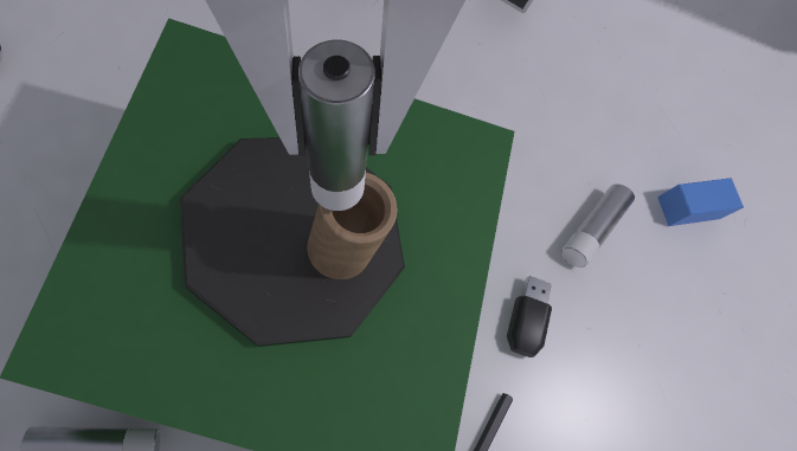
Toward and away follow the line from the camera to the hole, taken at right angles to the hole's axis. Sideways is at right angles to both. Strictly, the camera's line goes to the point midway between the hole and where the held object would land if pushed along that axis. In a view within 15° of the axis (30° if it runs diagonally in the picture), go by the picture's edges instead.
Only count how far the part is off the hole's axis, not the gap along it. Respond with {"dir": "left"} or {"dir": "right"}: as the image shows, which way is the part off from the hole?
{"dir": "left"}
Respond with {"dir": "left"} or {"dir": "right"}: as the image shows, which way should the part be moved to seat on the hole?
{"dir": "right"}
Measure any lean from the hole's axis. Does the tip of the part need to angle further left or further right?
Further left
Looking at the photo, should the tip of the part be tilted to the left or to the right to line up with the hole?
To the left.
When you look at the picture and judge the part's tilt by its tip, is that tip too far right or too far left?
The tip is too far right.
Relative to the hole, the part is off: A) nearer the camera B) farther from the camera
B
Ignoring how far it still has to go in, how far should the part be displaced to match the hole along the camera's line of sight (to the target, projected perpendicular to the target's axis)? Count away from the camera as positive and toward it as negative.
-1.4 mm
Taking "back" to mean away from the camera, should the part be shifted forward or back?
forward
